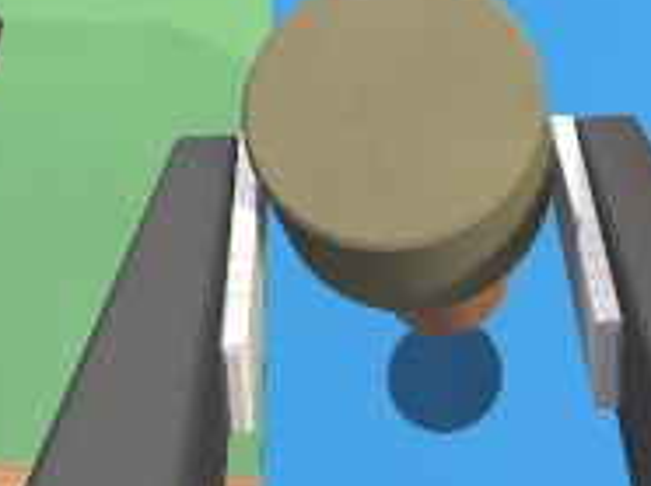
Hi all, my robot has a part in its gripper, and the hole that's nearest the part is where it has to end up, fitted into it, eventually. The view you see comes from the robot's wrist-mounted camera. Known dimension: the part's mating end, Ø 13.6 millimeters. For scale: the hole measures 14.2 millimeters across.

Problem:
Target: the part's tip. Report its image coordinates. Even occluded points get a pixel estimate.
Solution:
(446, 274)

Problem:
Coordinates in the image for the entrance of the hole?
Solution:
(444, 373)

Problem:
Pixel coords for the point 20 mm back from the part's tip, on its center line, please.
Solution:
(425, 208)

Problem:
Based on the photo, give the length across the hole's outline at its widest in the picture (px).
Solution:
118 px

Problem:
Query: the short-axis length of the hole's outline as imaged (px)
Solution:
115 px

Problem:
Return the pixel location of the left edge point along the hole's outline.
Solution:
(386, 372)

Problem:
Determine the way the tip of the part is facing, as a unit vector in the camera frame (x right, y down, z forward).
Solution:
[0.06, 0.53, 0.85]

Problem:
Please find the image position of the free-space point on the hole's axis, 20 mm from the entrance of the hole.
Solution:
(441, 328)

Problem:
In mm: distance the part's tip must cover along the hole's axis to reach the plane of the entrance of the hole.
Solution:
Hard to tell when looking along the axis: probably 21 to 44 mm. A look from the side would settle it.

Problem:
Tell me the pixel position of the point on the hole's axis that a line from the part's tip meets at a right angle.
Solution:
(438, 275)

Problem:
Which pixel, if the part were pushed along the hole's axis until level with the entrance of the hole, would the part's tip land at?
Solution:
(451, 372)

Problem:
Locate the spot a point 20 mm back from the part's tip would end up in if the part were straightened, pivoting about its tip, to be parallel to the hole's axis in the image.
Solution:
(442, 209)

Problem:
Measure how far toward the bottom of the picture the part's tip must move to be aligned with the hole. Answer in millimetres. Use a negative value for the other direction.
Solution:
0.1

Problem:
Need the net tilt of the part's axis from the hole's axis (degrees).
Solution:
5°
